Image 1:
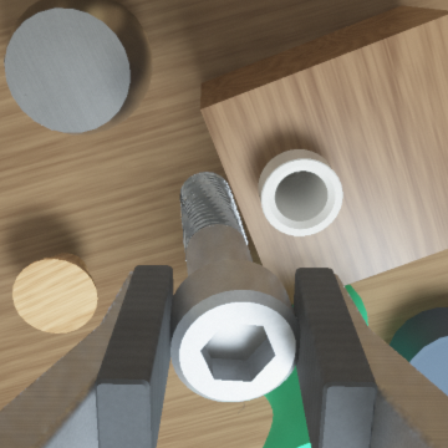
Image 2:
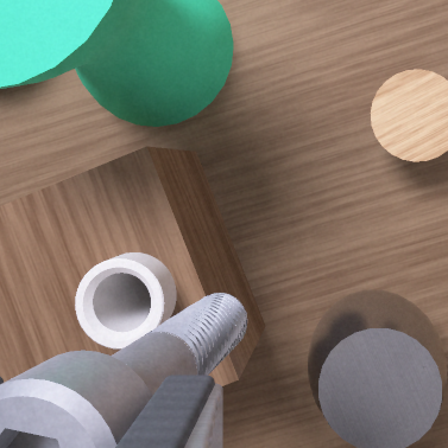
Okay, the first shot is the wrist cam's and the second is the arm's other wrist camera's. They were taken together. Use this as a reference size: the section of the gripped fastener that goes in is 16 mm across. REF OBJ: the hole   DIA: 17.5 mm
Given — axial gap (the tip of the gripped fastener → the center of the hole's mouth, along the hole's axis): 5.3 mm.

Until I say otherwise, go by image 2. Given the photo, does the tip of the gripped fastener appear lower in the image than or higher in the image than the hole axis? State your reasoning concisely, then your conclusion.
Tip at (221, 320), hole at (119, 304)
Gap along the axis ≈ 5.3 mm
Pushed straight in, it lands at (225, 314)
Its miss has a component of 9.6 px down in the image
Scale that way ≈ 3.46 px/mm
Offset = 9.6 / 3.46 = 2.8 mm
Answer: lower

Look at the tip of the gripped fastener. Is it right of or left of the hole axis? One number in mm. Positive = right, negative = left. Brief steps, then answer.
Tip at (221, 320), hole at (119, 304)
Gap along the axis ≈ 5.3 mm
Pushed straight in, it lands at (225, 314)
Its miss has a component of 106.5 px right
Scale that way ≈ 3.41 px/mm
Offset = 106.5 / 3.41 = 31.2 mm
Answer: 31.2

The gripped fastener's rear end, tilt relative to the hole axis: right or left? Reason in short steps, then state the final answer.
Tip at (221, 320)
50 mm back along its center line: (138, 387)
If it were straight, that would be at (158, 397)
The difference has a component of 19.6 px left
At about 5.32 px/mm, that's 19.6 / 5.32 = 3.7 mm
Its rear end leans asin(3.7 / 50) = 4° that way, so its tip points right
Answer: left

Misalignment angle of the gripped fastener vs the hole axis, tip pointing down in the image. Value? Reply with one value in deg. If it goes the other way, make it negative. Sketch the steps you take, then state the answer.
Tip at (221, 320)
50 mm back along its center line: (138, 387)
If it were straight, that would be at (158, 397)
The difference has a component of 8.9 px up in the image
At about 5.42 px/mm, that's 8.9 / 5.42 = 1.6 mm
Its rear end leans asin(1.6 / 50) = 2° that way, so its tip points down in the image
Answer: 2

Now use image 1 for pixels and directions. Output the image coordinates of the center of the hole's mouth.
(302, 198)

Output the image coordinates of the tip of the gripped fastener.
(204, 195)

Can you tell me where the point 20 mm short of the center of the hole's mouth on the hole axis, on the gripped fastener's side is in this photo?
(312, 221)

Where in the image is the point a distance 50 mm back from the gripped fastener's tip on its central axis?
(221, 271)

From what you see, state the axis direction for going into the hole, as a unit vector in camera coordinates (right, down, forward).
[-0.06, -0.33, 0.94]

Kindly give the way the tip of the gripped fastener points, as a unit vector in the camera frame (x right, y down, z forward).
[-0.13, -0.36, 0.92]

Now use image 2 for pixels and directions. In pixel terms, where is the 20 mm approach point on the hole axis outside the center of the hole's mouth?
(85, 324)

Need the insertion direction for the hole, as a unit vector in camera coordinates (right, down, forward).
[0.04, 0.02, 1.00]

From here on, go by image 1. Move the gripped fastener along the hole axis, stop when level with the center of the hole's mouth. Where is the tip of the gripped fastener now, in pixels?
(204, 189)

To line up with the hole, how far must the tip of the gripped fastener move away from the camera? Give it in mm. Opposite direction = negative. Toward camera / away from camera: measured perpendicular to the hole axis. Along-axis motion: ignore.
10.5
